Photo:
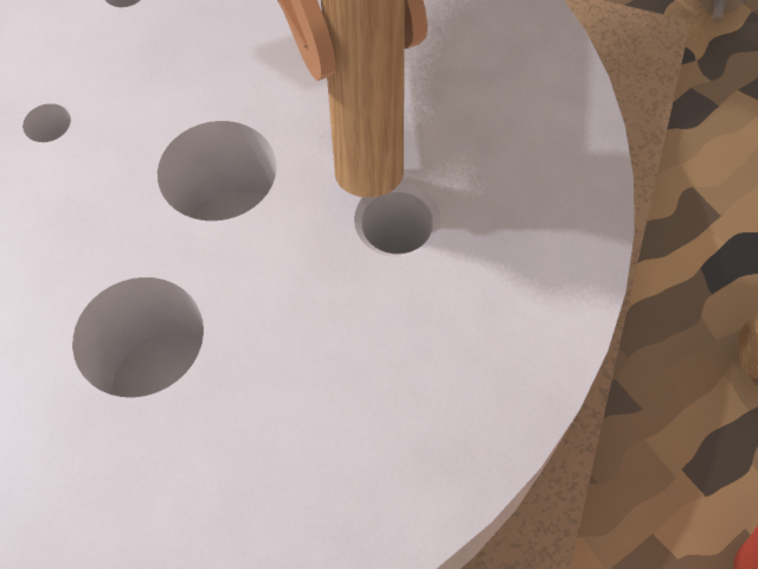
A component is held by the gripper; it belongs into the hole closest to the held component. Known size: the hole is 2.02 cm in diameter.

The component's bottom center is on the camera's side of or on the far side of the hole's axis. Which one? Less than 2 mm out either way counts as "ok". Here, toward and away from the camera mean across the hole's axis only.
Far side

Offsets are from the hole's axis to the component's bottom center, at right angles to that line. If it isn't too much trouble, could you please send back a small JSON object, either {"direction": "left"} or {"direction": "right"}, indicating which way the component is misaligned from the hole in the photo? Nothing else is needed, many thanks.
{"direction": "left"}

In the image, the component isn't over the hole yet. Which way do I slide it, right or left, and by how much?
Right, 7.8 mm

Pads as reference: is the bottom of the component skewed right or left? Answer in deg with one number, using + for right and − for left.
-4

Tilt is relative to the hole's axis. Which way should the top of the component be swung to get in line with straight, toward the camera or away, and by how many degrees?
Toward the camera, 11°

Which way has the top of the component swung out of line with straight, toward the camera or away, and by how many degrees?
Away from the camera, 11°

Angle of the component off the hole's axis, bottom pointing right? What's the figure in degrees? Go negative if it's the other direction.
1
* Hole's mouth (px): (397, 218)
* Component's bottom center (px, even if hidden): (369, 175)
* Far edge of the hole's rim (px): (397, 188)
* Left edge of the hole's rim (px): (361, 219)
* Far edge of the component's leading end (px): (369, 154)

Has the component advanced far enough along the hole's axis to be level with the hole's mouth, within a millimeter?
No
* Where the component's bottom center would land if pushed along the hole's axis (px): (369, 193)
